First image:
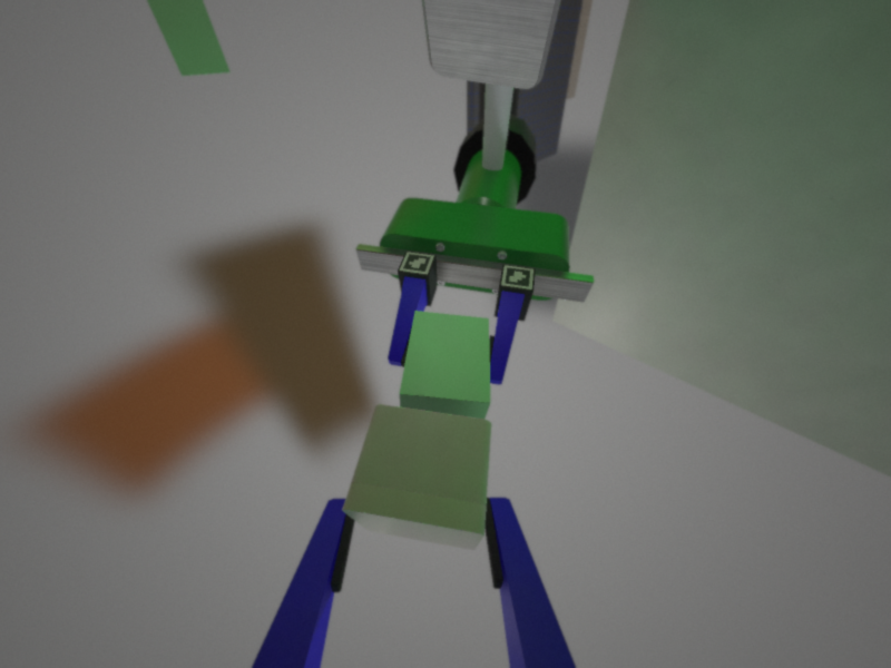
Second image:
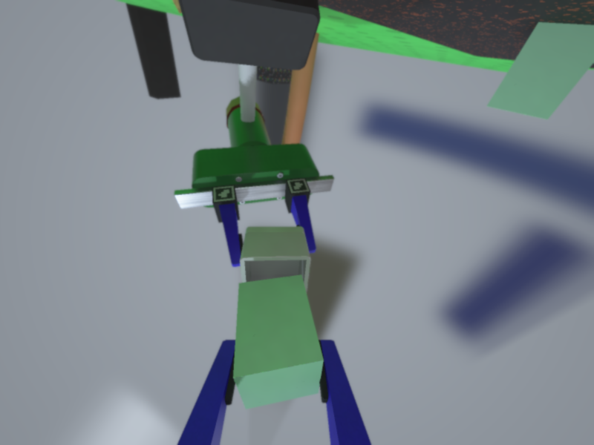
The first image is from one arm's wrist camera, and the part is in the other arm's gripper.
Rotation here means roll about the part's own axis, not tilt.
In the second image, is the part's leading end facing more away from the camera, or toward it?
Away

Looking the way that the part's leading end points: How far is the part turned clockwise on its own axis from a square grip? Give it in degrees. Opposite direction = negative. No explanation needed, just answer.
-4

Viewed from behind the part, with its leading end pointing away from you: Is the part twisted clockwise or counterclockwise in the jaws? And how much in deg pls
4° counterclockwise
